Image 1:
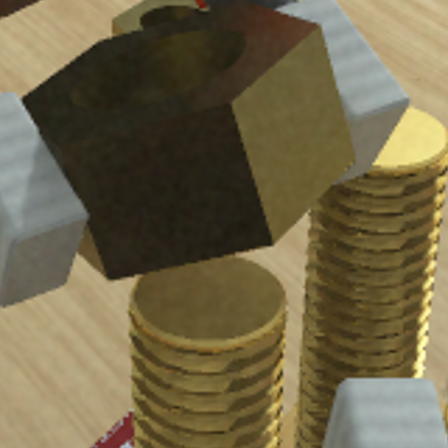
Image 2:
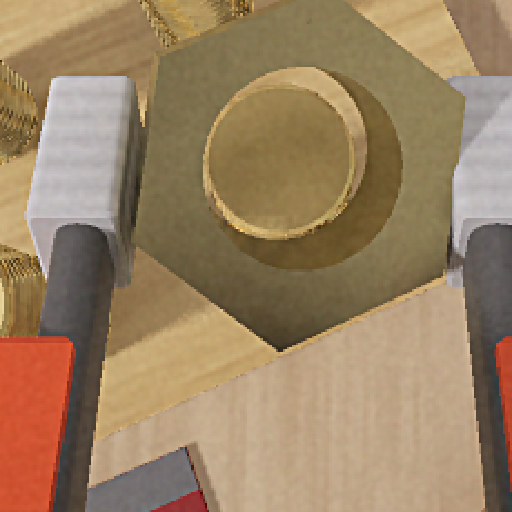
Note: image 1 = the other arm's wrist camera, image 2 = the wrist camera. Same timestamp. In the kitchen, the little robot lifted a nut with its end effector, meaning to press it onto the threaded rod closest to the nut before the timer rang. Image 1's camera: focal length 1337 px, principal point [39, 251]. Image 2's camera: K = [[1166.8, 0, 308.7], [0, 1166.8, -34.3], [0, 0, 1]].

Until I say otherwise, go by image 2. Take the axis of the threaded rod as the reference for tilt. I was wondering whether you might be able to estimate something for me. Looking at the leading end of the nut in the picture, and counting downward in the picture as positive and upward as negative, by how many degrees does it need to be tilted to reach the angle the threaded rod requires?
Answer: +15°
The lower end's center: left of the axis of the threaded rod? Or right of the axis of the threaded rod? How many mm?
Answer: right, 0.4 mm
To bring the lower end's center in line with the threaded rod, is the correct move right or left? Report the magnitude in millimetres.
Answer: left, 0.4 mm
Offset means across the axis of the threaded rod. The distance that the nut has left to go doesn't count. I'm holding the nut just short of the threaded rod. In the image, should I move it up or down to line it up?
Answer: up
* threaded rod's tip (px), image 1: [207, 294]
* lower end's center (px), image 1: [200, 198]
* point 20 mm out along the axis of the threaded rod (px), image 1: [208, 155]
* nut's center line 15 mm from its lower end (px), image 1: [163, 84]
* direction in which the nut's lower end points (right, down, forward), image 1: [0.33, 0.85, 0.41]
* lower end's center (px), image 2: [280, 149]
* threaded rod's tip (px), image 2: [279, 158]
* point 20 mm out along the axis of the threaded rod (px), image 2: [275, 131]
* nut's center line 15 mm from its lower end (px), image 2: [300, 165]
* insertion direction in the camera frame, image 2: [0.00, 0.31, 0.95]
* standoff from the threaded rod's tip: 13.6 mm
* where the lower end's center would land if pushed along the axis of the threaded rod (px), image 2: [282, 166]
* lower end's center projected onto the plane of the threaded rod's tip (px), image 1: [199, 291]
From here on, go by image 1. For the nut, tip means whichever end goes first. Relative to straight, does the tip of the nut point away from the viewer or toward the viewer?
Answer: toward
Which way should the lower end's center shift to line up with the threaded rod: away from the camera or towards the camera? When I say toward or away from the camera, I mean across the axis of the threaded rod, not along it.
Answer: towards
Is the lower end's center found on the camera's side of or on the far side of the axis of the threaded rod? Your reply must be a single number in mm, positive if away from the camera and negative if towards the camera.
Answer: +0.7
